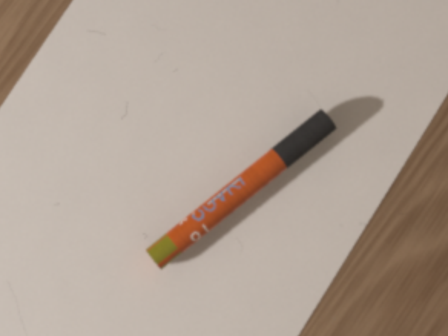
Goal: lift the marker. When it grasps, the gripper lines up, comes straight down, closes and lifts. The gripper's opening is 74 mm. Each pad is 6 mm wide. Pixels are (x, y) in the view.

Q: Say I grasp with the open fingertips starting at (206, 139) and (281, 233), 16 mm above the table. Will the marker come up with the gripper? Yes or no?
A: No
